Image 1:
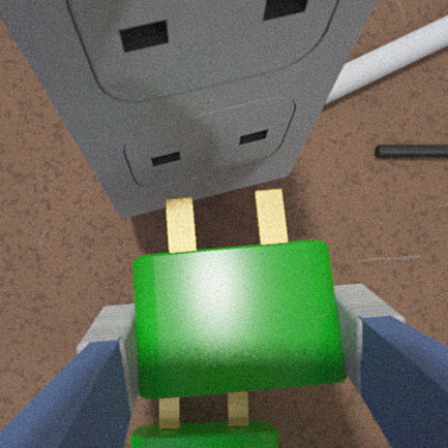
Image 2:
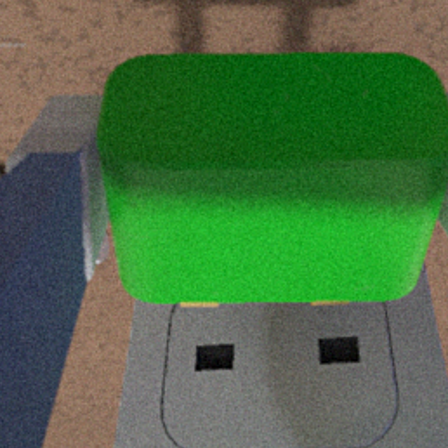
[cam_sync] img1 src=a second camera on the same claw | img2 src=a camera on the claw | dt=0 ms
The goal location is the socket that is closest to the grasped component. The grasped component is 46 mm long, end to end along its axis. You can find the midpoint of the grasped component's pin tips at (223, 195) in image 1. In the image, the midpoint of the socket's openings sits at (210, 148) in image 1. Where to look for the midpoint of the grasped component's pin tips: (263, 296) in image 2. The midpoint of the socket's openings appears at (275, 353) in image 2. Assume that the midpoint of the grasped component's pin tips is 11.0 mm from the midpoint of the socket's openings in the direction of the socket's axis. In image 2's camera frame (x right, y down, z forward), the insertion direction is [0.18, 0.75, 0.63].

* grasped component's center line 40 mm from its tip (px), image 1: (239, 358)
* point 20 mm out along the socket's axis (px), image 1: (233, 224)
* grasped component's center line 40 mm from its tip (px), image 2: (274, 136)
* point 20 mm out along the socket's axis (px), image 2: (258, 292)
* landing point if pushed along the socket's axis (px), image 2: (273, 328)
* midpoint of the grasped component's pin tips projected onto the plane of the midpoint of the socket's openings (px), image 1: (211, 156)

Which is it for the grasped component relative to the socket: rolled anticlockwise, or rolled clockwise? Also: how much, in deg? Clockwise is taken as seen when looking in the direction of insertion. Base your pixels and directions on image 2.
anticlockwise, 3°

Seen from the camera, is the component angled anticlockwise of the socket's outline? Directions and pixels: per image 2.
Yes

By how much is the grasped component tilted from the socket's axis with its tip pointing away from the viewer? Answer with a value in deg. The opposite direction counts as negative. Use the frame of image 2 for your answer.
+3

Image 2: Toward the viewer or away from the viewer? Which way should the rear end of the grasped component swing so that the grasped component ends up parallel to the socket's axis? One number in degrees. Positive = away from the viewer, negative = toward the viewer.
+3

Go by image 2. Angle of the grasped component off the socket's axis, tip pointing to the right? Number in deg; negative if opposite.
-10

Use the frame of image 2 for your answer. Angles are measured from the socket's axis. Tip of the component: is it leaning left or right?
Left.

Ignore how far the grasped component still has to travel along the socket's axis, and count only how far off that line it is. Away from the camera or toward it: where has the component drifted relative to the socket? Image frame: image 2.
Away from it

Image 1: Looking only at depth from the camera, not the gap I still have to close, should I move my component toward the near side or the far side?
Toward the near side.

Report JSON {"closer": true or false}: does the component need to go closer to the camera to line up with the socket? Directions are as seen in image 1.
{"closer": true}
